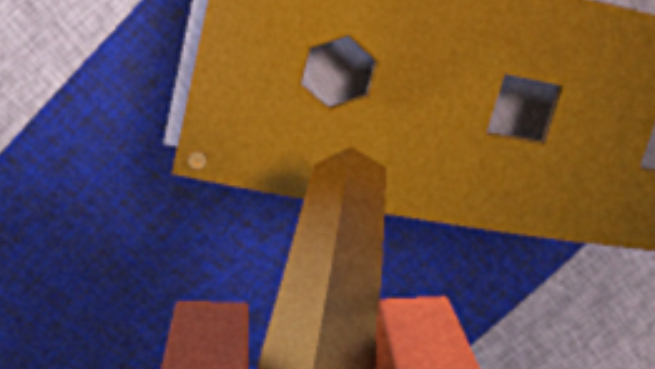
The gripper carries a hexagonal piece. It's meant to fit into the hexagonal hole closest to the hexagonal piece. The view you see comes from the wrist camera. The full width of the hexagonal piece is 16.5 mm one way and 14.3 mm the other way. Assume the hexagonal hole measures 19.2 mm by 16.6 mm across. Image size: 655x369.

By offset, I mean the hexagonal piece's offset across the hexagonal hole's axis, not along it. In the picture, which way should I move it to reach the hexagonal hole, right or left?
right

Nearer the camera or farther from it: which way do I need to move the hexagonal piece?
Nearer the camera.

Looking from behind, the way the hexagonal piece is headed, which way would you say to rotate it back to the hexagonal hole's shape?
Clockwise.

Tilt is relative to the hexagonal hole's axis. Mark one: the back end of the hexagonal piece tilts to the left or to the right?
left

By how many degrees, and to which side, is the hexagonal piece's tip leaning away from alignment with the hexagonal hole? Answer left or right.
8 degrees, right

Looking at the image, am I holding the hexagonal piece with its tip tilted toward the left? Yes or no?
No

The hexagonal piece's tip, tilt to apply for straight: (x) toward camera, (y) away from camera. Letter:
x

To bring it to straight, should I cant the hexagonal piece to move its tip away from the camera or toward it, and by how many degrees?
Tip toward the camera, 6°
